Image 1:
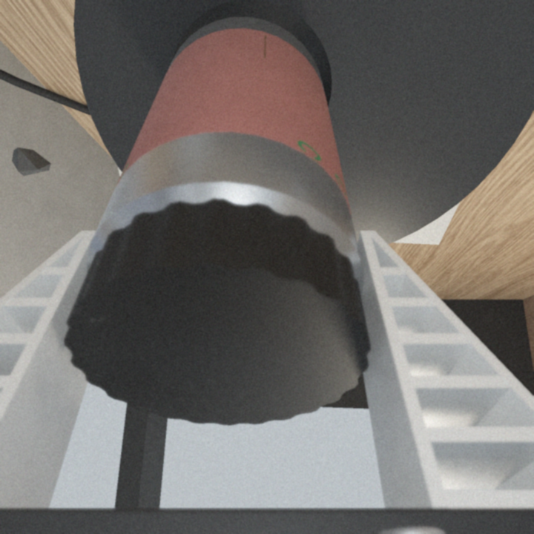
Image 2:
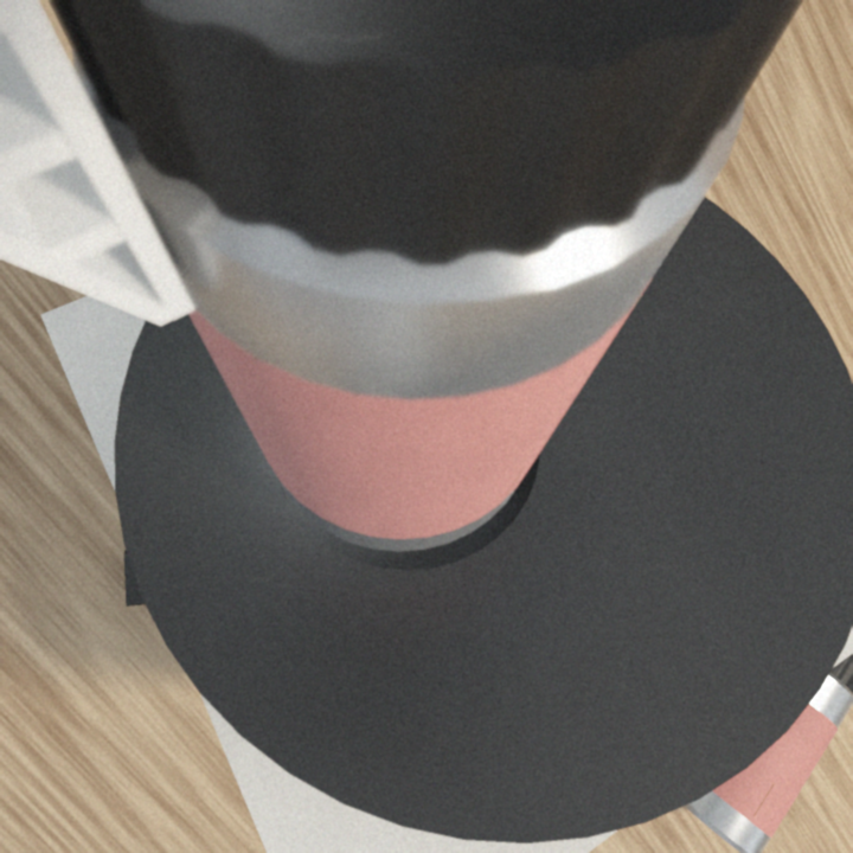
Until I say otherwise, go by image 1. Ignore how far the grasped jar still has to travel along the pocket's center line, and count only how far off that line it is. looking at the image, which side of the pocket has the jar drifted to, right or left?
left
